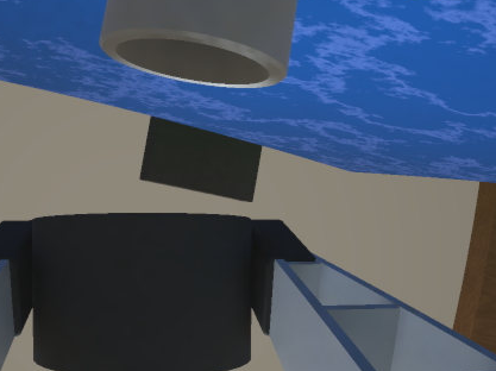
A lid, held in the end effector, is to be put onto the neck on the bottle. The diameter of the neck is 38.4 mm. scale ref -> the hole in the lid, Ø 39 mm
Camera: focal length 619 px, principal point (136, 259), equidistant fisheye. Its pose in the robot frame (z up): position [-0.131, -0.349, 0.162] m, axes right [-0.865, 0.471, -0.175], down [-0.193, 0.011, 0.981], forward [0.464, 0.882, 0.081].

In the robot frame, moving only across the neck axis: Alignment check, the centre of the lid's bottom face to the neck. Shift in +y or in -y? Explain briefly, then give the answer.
Move right ≈ 4.5 mm, along [-0.89, 0.45, 0.00]
Move away from the camera ≈ 1.0 mm, along [0.45, 0.89, 0.00]
y: 4.5 × 0.45 + 1.0 × 0.89 = 2.9 mm
Answer: +y

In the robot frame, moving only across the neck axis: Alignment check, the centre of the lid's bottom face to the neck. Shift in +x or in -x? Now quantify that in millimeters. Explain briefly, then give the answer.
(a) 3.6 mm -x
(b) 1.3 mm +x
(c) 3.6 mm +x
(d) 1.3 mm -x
Move right ≈ 4.5 mm, along [-0.89, 0.45, 0.00]
Move away from the camera ≈ 1.0 mm, along [0.45, 0.89, 0.00]
x: 4.5 × -0.89 + 1.0 × 0.45 = -3.6 mm
Answer: a

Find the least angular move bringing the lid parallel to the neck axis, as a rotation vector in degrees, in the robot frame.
[1, 11, 0]

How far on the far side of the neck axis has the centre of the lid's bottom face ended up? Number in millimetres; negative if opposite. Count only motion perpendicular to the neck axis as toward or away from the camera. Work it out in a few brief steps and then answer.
Leading end at (141, 219), neck at (192, 63)
Gap along the axis ≈ 32.9 mm
Pushed straight on, it lands at (170, 58)
Its miss has a component of 1.2 px toward the camera
Scale that way ≈ 1.19 px/mm
Offset = 1.2 / 1.19 = 1.0 mm
Answer: -1.0

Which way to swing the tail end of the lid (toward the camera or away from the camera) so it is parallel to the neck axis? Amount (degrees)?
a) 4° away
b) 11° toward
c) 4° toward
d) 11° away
a

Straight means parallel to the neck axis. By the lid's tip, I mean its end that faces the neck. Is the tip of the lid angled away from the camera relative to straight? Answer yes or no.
yes

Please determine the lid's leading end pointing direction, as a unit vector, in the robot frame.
[0.19, -0.03, -0.98]

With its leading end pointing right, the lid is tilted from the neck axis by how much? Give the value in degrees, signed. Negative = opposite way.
-10

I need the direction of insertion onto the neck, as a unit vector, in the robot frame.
[0.00, 0.00, -1.00]

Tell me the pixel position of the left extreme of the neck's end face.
(102, 48)

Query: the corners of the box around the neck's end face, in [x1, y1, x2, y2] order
[102, 33, 282, 87]

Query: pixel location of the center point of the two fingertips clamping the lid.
(141, 252)

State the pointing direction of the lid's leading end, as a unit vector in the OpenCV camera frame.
[0.00, -1.00, -0.02]

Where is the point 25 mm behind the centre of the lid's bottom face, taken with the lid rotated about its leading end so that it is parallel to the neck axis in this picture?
(119, 341)

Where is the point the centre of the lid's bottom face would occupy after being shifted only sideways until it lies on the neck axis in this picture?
(163, 223)

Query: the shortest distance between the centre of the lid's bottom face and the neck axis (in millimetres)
4.6 mm
